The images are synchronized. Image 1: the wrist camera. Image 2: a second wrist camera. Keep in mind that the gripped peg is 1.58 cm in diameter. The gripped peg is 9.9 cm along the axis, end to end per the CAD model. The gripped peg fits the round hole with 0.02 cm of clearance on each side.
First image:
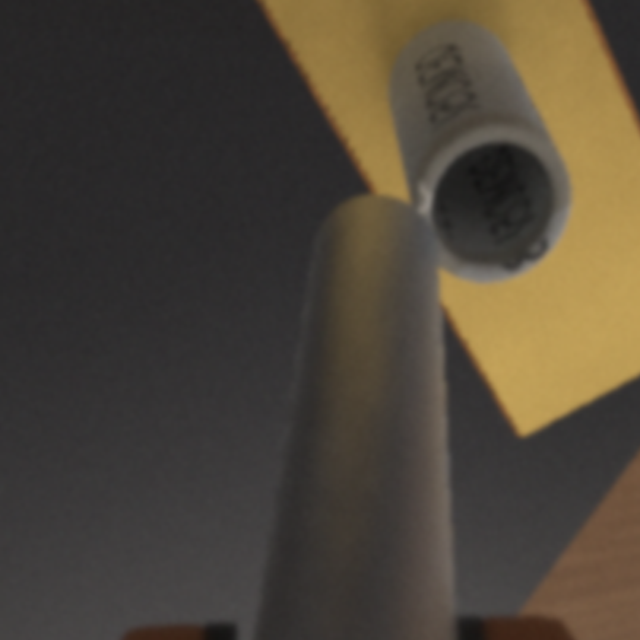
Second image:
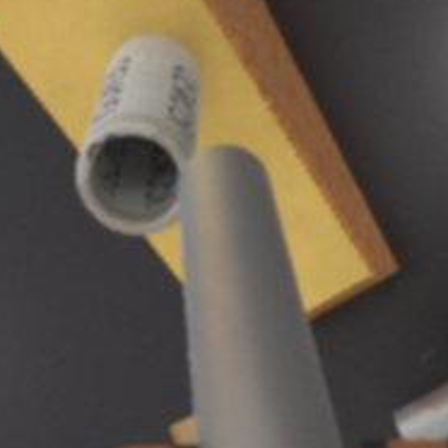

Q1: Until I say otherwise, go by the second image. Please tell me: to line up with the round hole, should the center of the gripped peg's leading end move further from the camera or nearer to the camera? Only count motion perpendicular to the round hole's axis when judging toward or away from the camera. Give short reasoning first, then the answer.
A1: The second image: tip at [224, 190], round hole at [135, 182]
The first image: tip at [375, 258], round hole at [493, 207]
Let g be the gap along the axis, d the offset away from the second image's camera, and s the offset to the right in the second image
s ≈ 15.3 mm
In the second image it looks -2.2 mm out along the axis: 0.4 g + 0.91 d - 0.1 s = -2.2
In the first image it looks -0.2 mm out along the axis: 0.37 g - 0.77 d - 0.52 s = -0.2
Solving: g = 10.1 mm, d = -5.2 mm
Answer: further
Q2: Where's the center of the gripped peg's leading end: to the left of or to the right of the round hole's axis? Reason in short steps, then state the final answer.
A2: Tip at [224, 190], round hole at [135, 182]
Gap along the axis ≈ 9.9 mm
Pushed straight in, it lands at [224, 167]
Its miss has a component of 87.3 px to the right
Scale that way ≈ 5.73 px/mm
Offset = 87.3 / 5.73 = 15.2 mm
Answer: right
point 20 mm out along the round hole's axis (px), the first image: [515, 270]
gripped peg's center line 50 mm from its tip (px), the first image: [363, 470]
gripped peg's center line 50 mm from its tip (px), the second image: [252, 354]
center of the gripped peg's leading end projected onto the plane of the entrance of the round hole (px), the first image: [371, 228]
